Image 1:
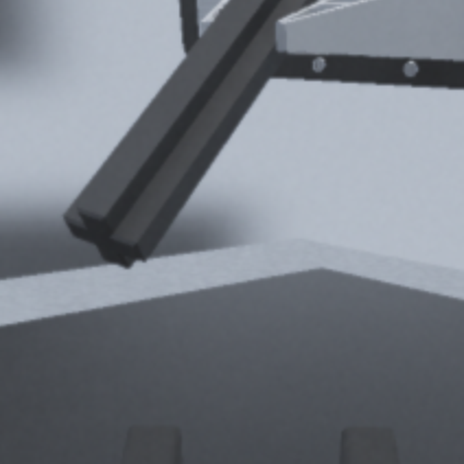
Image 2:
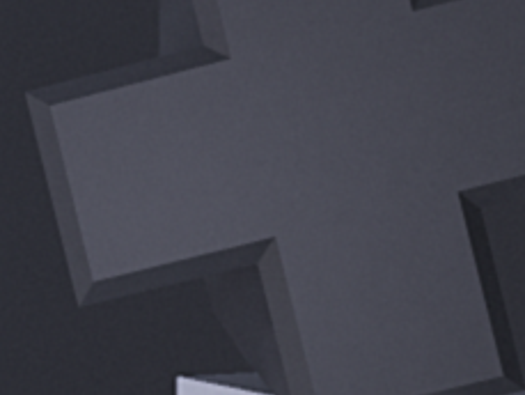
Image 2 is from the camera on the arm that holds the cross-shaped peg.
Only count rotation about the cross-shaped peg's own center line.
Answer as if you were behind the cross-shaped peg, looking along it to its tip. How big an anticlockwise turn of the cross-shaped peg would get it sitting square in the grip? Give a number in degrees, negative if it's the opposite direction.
-13
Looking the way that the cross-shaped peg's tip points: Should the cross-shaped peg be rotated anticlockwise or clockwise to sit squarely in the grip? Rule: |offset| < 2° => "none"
clockwise
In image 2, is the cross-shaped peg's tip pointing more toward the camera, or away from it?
away
